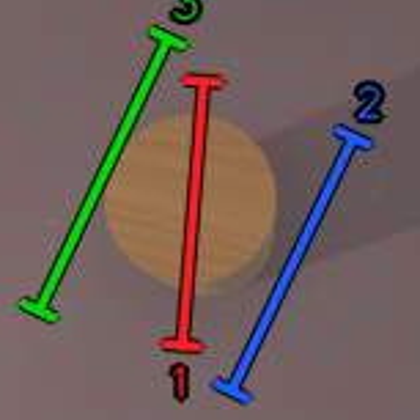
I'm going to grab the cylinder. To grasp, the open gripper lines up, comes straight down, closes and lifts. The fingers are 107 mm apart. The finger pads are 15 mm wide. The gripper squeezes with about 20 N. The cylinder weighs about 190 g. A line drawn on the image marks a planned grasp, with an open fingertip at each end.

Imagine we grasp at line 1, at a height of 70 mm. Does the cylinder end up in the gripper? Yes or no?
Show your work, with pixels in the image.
Open fingertips: [182, 345] and [203, 81]
Way in: clear.
The fingers overlap it by 35 mm from their tips.
Width at the pads: 61 mm
Once gripped, the pads press on it head-on.
Weight: about 190 g
Center of mass: [201, 216], 2 mm horizontally from the middle of where it's gripped
The pads can hold that.
Answer: Yes
